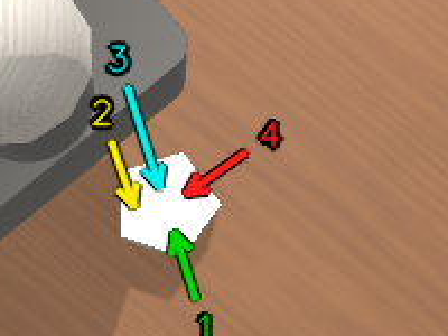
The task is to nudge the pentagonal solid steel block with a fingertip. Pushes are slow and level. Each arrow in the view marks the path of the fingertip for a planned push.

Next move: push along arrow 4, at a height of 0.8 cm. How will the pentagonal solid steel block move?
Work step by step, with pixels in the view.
The push goes from [244, 153] to [186, 193].
In the view, it goes mostly left.
The center of mass is at [165, 206].
The push's line passes through the center of mass.
Pushing left, through the center of mass, slides it with almost no turn.
Answer: It slides along with almost no turn.
